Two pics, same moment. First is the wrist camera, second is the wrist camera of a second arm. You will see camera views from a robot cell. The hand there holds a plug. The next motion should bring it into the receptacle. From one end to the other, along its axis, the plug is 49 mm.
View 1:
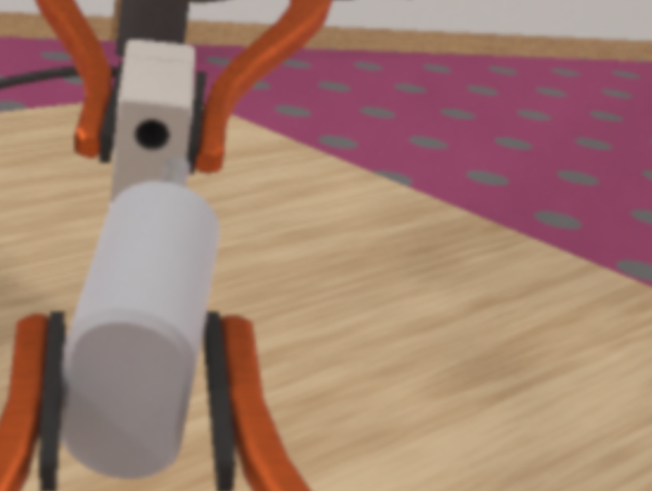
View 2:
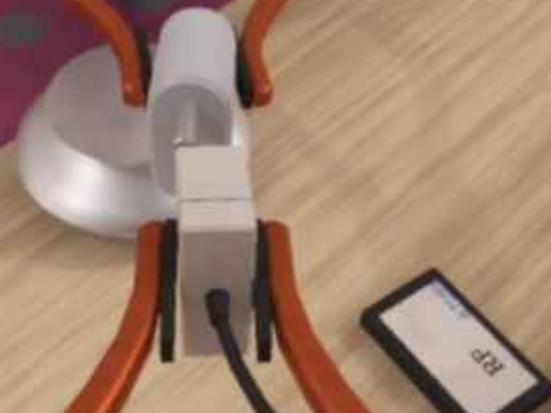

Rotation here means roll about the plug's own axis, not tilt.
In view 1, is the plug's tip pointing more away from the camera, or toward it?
Away

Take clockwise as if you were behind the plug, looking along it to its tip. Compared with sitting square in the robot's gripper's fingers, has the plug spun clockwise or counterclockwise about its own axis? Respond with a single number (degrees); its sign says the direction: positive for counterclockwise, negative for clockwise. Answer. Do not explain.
-5

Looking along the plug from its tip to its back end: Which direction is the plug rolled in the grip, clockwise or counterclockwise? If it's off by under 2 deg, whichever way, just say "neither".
Counterclockwise

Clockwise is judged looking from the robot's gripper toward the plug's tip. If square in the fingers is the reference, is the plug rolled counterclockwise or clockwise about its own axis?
Clockwise

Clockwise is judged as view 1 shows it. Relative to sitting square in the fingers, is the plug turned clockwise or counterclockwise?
Clockwise
